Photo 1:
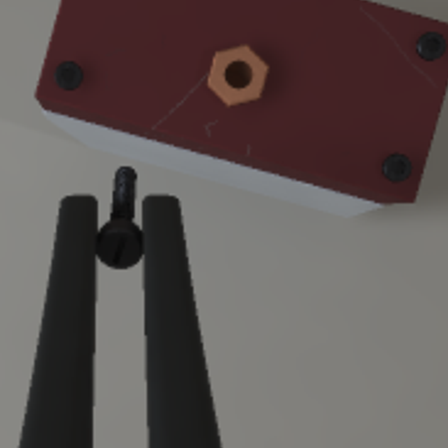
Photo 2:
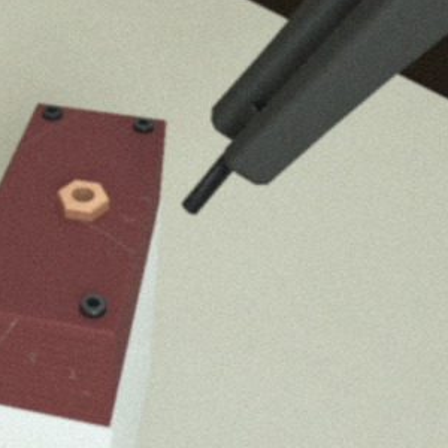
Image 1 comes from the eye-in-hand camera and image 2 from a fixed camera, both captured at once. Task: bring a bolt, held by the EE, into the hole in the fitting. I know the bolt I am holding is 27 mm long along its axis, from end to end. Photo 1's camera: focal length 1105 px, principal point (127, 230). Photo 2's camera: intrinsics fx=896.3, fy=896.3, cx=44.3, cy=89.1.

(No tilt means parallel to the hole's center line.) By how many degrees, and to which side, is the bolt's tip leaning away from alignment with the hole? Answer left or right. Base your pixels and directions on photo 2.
29 degrees, left

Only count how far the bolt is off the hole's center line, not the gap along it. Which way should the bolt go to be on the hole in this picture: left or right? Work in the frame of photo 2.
left

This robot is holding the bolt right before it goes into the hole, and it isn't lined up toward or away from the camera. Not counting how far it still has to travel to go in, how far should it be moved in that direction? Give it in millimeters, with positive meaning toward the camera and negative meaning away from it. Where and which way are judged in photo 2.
-18.5 mm

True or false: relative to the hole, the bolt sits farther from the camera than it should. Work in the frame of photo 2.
False

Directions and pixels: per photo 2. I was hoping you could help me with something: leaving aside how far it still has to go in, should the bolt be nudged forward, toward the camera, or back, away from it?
back
